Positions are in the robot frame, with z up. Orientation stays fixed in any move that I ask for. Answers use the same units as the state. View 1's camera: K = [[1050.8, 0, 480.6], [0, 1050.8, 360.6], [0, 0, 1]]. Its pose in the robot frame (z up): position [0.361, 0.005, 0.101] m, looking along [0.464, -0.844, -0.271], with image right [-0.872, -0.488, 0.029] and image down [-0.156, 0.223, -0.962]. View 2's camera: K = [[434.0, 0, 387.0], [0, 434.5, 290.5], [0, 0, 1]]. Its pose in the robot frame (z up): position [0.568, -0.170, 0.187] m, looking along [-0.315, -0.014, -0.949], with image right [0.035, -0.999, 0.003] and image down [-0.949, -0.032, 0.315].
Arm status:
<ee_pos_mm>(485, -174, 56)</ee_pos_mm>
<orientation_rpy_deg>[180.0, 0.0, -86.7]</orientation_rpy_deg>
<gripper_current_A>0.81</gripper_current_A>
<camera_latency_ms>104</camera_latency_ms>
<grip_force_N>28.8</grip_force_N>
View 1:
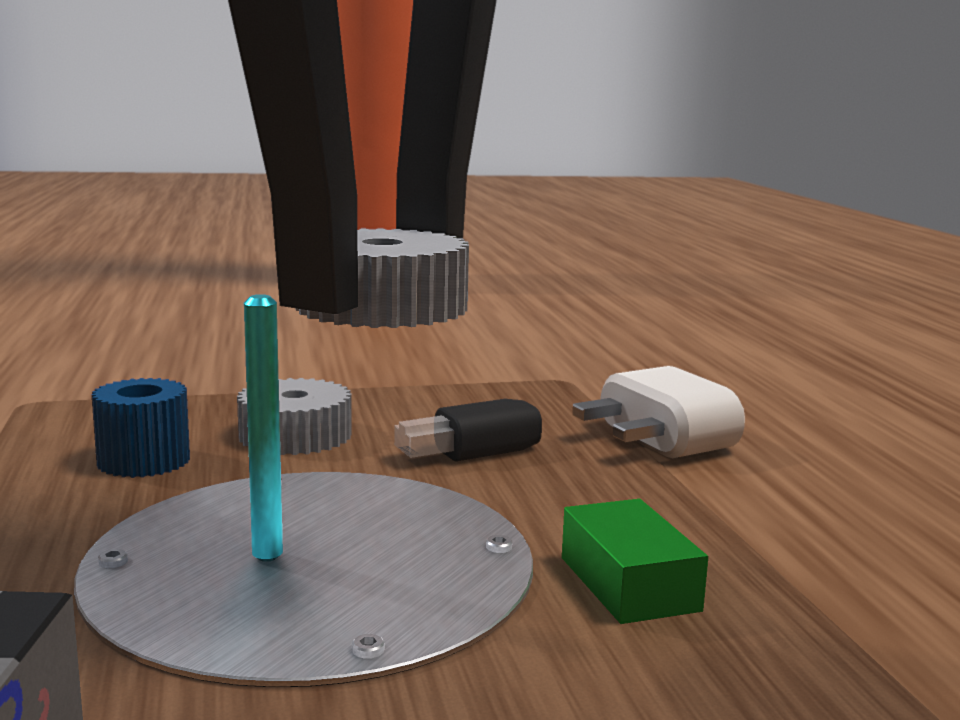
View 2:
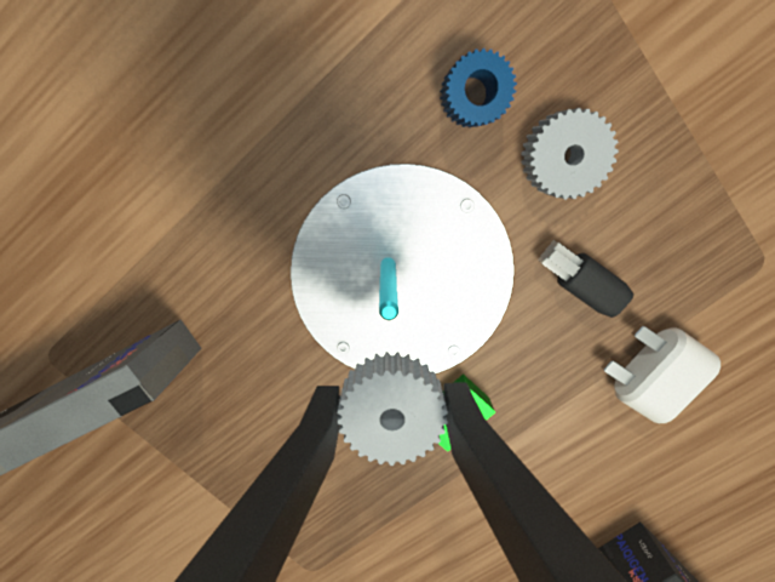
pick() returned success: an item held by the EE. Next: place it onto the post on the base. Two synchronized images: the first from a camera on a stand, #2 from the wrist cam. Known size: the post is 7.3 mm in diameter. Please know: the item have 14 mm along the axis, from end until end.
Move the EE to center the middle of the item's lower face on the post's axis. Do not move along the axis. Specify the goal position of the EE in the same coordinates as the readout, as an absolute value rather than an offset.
(516, -172, 56)
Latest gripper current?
0.81 A
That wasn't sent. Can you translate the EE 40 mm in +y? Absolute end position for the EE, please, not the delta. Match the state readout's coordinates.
(485, -134, 56)
